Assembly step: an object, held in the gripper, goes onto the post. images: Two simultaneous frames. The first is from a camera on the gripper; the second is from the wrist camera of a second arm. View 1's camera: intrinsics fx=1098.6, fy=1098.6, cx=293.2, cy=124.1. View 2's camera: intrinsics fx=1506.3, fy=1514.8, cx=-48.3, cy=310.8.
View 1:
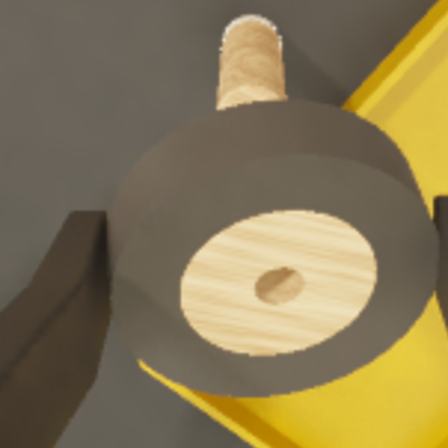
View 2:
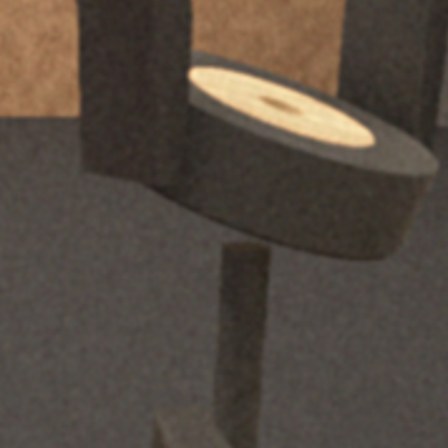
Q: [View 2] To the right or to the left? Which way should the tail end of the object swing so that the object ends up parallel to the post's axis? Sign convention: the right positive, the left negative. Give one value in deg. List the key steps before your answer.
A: Leading end at [246, 189]
10 mm back along its center line: [270, 130]
If it were straight, that would be at [250, 125]
The difference has a component of 20.3 px to the right
At about 6.57 px/mm, that's 20.3 / 6.57 = 3.1 mm
Its tail end leans asin(3.1 / 10) = 18° that way, so its leading end points to the left
=> -18
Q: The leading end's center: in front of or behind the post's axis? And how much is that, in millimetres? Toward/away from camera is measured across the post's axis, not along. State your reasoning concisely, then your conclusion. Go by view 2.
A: View 2: leading end at [246, 189], post at [246, 246]
View 1: leading end at [265, 224], post at [252, 218]
Let g be the gap along the axis, d the offset away from view 2's camera, and s the offset to the right in view 2
s ≈ -0.6 mm
In view 2 it looks 8.8 mm out along the axis: 0.98 g + 0.19 d = 8.8
In view 1 it looks 2.0 mm across the axis (right is positive): 0.72 d + 0.7 s = 2.0
Solving: g = 8.3 mm, d = 3.4 mm
=> behind, 3.4 mm
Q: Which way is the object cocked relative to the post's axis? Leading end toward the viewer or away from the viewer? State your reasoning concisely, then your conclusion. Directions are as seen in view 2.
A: If it were straight, the object would be seen about 81° from end-on
It's seen about 76° from end-on
Its tail end leans 81 - 76 = 5° toward the viewer, so its leading end points away from the viewer
=> away
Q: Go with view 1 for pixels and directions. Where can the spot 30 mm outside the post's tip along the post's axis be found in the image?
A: [252, 305]
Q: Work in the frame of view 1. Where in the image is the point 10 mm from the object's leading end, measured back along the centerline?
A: [275, 267]
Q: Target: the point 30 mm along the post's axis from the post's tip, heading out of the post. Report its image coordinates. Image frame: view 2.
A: [259, 50]
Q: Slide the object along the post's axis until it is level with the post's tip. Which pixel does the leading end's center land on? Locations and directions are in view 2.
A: [243, 241]
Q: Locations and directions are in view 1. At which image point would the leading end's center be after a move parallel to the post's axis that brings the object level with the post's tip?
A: [264, 203]
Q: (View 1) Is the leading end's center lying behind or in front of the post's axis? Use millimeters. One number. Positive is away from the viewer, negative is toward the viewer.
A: -2.7
